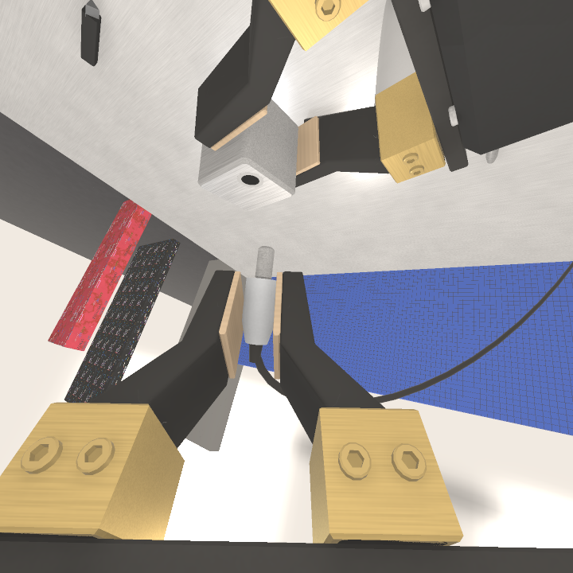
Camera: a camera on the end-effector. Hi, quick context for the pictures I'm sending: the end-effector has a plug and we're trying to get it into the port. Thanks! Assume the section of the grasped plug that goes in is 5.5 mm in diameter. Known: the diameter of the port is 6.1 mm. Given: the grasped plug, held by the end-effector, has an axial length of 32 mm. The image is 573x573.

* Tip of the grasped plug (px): (266, 247)
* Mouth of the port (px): (250, 180)
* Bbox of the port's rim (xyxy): [241, 174, 259, 185]
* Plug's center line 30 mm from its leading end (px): (256, 337)
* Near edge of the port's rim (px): (250, 175)
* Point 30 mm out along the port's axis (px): (243, 266)
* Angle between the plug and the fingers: 46°
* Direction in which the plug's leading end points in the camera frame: [0.10, -0.99, 0.07]
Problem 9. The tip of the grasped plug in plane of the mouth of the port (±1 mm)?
No
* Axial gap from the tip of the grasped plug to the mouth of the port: 23 mm
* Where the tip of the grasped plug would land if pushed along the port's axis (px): (270, 185)
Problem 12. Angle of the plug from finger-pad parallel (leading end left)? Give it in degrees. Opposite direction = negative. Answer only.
-5
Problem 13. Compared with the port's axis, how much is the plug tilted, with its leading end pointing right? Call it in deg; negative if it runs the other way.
+2
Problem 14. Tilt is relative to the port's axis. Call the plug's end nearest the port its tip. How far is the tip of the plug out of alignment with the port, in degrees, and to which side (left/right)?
2 degrees, right
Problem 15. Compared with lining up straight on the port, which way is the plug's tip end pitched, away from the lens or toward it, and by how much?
Toward the lens, 6°
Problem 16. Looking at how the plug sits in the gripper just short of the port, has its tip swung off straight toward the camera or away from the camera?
Its tip has swung 6° toward the camera.
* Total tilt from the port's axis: 7°
